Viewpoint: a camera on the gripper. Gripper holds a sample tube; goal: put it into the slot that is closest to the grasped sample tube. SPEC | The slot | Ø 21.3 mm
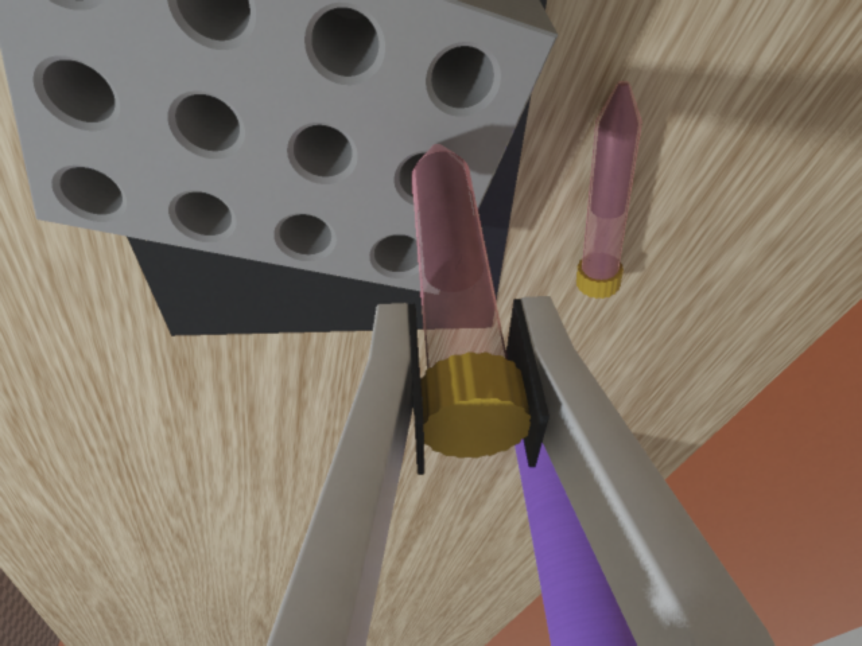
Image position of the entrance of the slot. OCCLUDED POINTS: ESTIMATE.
[427, 180]
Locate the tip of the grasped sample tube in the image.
[437, 149]
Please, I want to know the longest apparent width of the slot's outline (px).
55
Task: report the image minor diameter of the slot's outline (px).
47
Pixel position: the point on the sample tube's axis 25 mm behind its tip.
[442, 189]
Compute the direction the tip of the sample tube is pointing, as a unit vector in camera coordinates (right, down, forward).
[-0.07, -0.73, 0.68]
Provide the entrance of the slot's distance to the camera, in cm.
22.5 cm
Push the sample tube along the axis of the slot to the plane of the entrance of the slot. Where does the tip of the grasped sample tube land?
[436, 147]
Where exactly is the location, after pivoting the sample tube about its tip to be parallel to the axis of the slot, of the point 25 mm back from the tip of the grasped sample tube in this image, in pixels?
[442, 189]
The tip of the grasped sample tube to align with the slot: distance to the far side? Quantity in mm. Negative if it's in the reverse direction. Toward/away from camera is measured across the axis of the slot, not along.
13.0
